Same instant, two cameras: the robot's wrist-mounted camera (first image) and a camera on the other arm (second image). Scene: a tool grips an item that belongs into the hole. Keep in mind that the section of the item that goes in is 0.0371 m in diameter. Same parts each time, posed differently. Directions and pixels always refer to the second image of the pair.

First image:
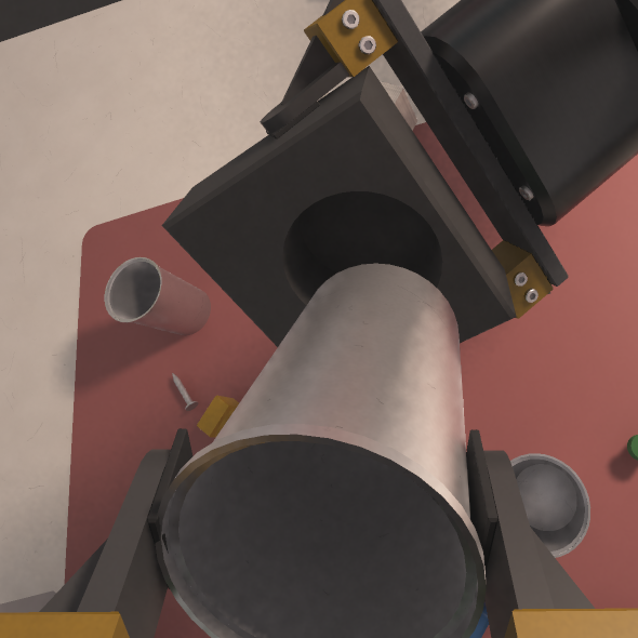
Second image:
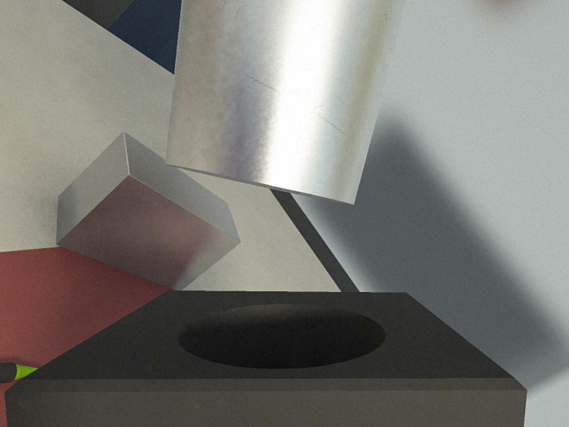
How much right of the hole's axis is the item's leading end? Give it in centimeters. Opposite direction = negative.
-0.45
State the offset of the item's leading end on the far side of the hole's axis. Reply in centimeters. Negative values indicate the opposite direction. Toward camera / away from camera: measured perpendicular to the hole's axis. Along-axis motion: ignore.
-0.52

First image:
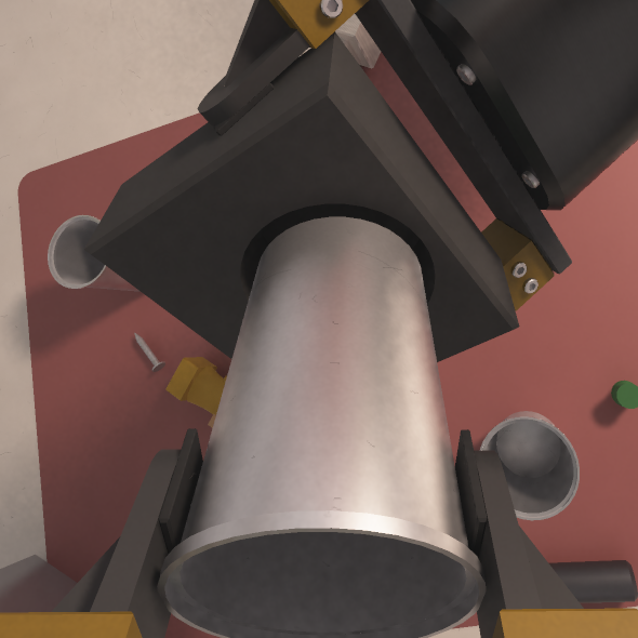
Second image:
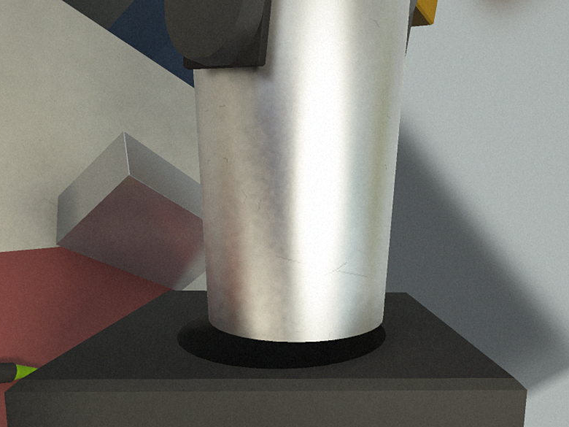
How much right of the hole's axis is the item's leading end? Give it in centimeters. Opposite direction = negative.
0.28
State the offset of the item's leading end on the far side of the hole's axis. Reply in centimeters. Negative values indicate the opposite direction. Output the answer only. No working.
-0.29

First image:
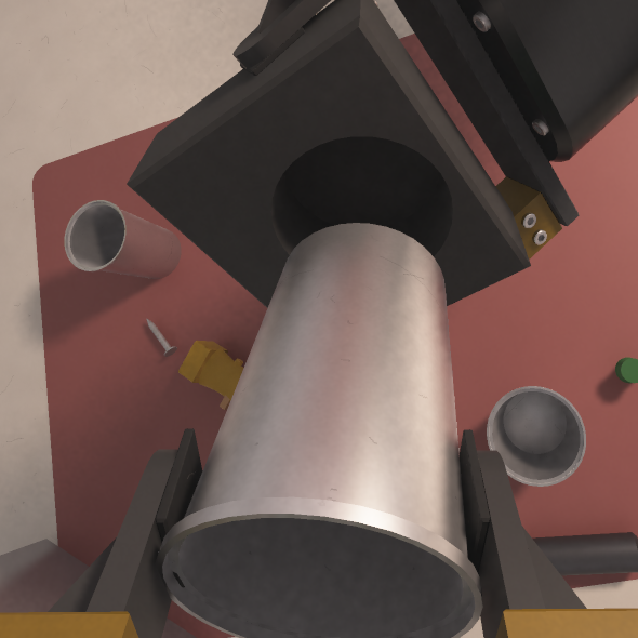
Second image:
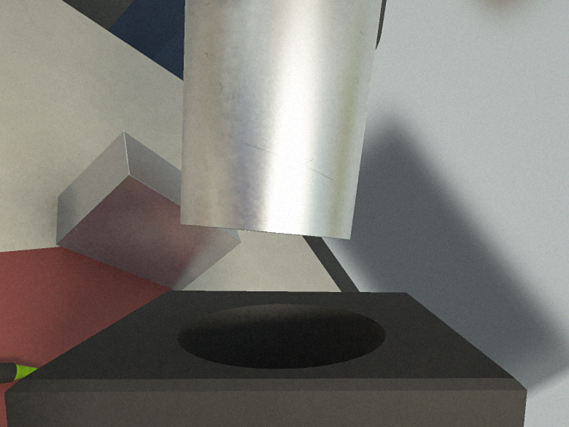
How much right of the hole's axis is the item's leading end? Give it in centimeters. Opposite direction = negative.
-0.38
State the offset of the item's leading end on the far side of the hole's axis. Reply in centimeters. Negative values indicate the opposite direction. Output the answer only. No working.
0.27
